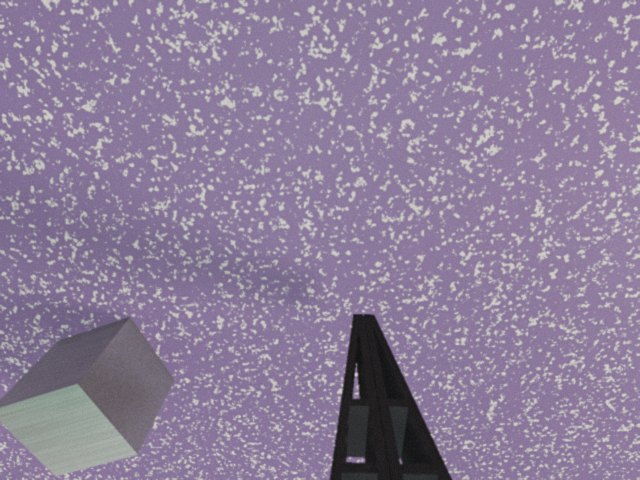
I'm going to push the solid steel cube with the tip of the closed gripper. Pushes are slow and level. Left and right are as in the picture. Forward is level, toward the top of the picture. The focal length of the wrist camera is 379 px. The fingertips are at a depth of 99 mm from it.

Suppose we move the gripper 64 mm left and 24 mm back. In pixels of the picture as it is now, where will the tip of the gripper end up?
(135, 394)

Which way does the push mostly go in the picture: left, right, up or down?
left

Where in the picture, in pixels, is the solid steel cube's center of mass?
(94, 393)

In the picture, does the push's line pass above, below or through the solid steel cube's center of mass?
Below it

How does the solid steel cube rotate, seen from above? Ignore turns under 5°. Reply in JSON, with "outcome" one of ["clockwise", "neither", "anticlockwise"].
{"outcome": "clockwise"}

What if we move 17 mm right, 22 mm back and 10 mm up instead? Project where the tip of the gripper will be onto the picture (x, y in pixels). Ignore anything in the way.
(428, 425)

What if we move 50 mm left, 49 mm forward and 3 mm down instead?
(140, 135)

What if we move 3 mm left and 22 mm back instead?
(349, 393)
